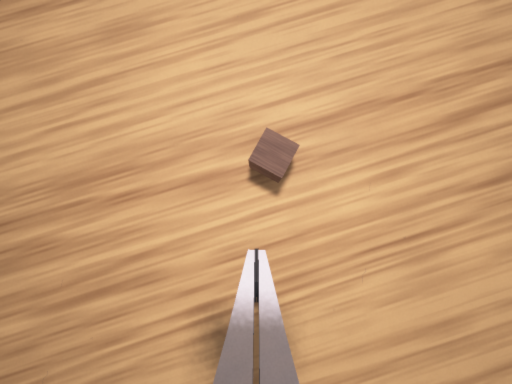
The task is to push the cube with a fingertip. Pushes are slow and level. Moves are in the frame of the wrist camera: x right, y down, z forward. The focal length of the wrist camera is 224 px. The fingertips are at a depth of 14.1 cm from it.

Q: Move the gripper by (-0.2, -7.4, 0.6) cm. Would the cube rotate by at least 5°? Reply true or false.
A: true

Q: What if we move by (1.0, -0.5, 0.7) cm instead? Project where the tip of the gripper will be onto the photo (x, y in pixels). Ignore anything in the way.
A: (271, 247)
